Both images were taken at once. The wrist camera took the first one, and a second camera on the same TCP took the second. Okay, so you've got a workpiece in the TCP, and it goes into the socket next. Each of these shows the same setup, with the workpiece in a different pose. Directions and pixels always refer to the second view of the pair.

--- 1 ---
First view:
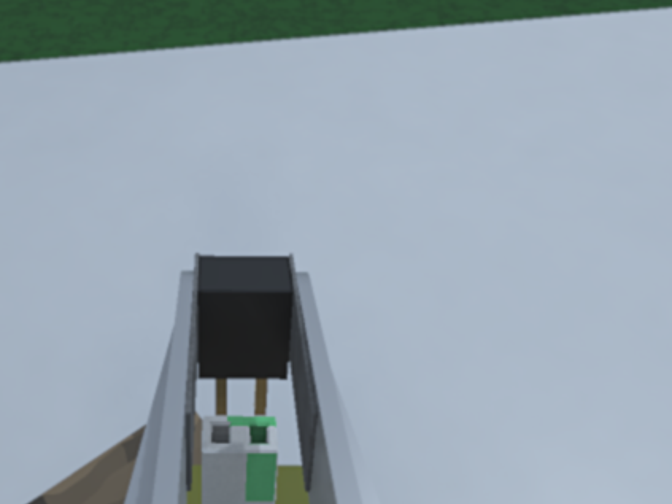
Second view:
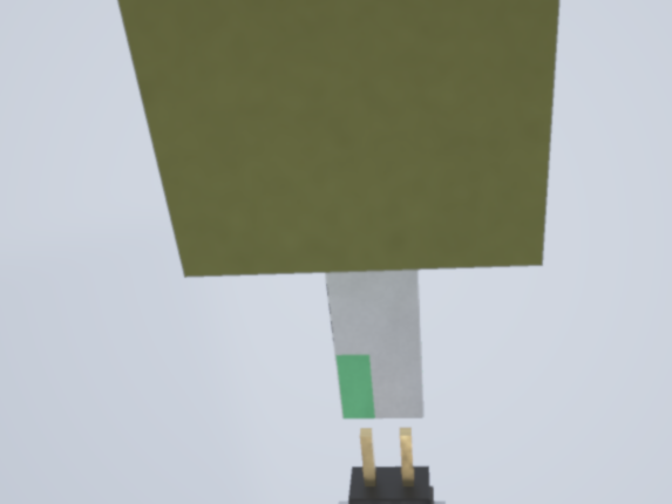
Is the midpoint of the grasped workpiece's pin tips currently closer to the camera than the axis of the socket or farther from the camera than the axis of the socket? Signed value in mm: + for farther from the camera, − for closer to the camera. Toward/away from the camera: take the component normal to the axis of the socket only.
0.0
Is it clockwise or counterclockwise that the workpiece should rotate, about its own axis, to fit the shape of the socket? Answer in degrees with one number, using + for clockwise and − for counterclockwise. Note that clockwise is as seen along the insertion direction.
0.0
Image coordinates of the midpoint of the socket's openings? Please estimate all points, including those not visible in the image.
[383, 405]
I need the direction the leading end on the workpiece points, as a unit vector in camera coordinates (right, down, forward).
[-0.07, -0.90, -0.44]
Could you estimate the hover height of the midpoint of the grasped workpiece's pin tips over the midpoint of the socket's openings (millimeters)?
6.8 mm

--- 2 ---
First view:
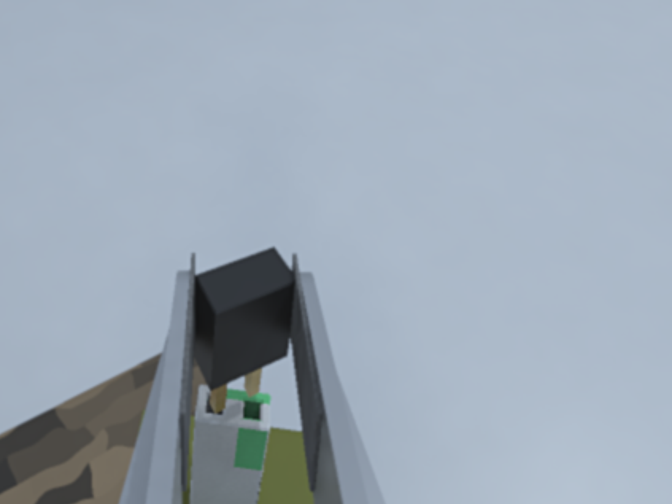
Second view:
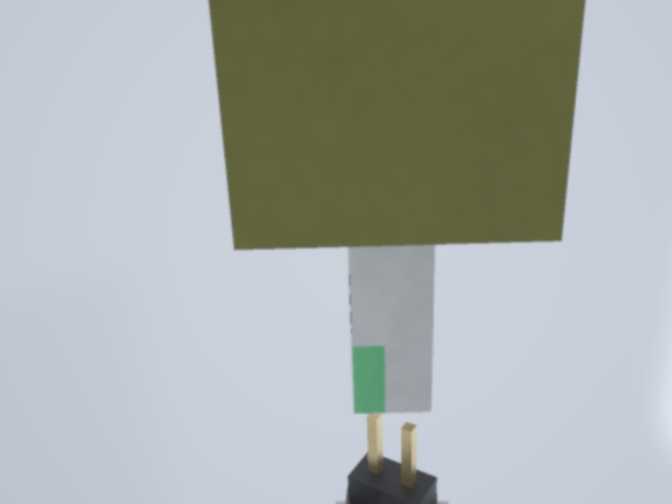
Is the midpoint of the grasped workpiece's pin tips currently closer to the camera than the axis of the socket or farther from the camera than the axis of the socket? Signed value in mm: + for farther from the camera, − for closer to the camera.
-0.6
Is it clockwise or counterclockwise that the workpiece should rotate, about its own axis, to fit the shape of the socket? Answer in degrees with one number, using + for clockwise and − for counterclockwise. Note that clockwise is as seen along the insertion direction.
31.9
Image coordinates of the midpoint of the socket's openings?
[391, 402]
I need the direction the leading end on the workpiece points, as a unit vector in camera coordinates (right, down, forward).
[-0.03, -0.94, -0.35]
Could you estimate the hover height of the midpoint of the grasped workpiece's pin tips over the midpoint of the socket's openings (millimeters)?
4.0 mm

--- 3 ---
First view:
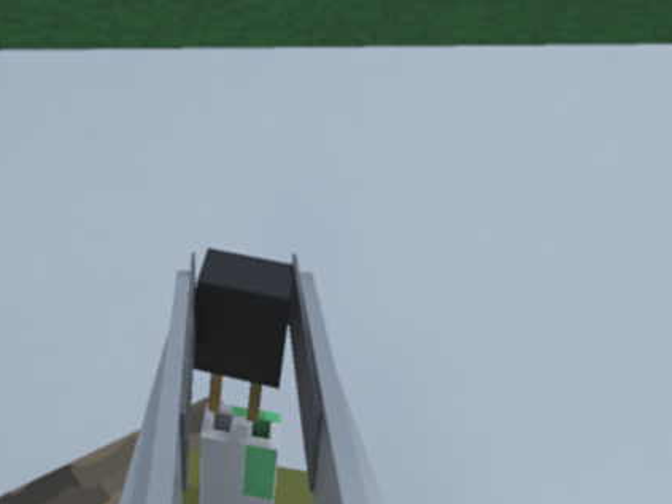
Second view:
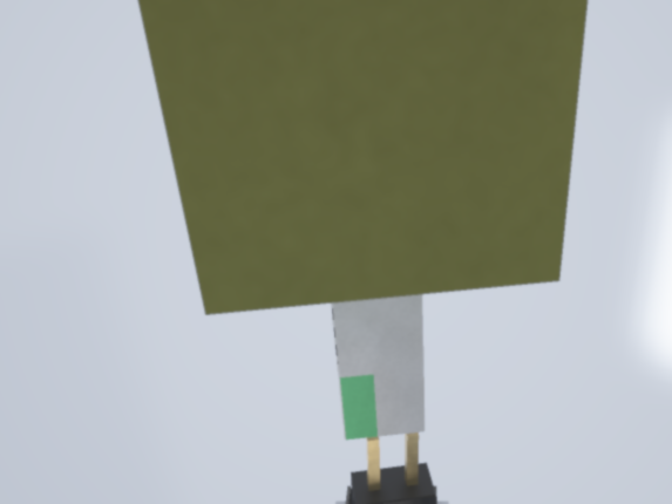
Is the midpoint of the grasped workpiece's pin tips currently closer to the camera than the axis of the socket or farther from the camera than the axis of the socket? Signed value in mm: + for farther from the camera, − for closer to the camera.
0.2
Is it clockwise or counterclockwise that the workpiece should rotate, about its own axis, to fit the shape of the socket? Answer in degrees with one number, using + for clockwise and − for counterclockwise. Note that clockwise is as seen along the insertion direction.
-3.0
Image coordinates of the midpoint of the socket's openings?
[383, 422]
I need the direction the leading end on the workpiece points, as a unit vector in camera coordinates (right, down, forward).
[-0.02, -0.89, -0.45]
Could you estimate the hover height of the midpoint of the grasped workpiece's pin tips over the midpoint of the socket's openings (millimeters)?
3.1 mm

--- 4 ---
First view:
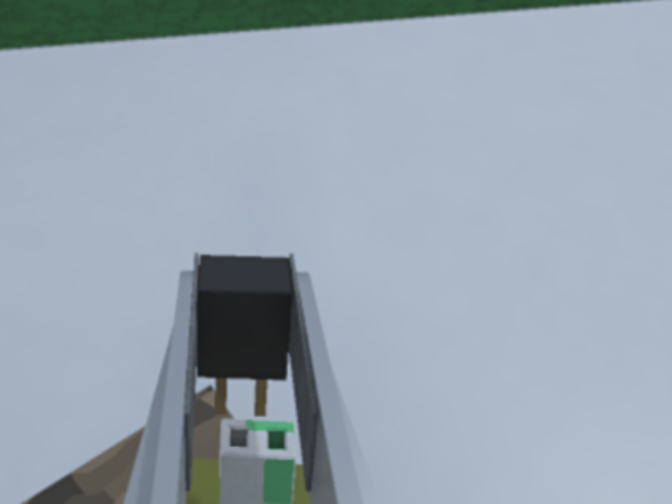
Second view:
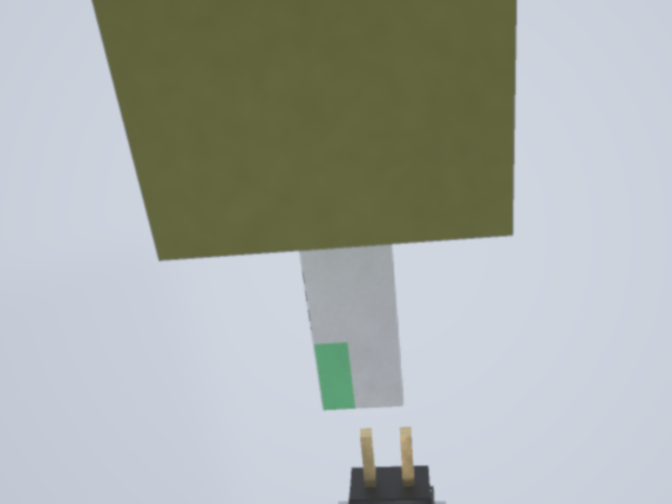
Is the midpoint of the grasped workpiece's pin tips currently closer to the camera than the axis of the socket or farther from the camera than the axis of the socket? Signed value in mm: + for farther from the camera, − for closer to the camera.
-0.6
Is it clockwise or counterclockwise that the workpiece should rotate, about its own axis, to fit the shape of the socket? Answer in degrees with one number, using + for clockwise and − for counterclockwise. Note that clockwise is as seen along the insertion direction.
1.2
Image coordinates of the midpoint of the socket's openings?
[363, 396]
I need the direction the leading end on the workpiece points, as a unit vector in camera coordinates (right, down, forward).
[-0.07, -0.90, -0.44]
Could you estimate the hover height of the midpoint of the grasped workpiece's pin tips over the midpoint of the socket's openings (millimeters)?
8.9 mm

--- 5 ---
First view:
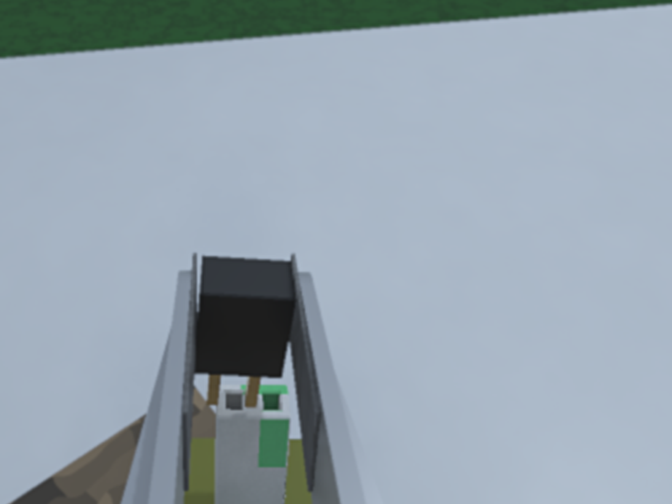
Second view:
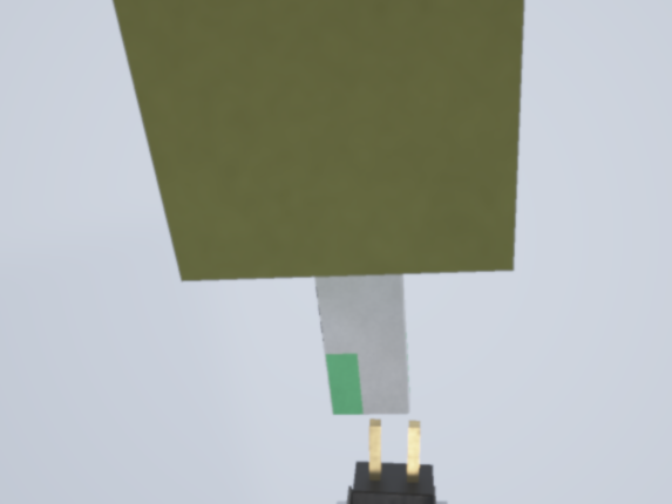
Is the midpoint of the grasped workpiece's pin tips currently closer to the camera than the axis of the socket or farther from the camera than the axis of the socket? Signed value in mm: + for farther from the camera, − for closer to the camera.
-3.1
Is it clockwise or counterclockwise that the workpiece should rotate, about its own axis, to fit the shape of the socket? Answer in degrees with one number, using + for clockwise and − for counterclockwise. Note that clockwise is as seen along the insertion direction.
0.0
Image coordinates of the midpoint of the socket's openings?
[371, 402]
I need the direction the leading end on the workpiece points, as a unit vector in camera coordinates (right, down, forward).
[0.00, -0.93, -0.37]
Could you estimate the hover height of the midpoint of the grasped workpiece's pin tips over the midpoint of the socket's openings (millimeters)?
3.2 mm
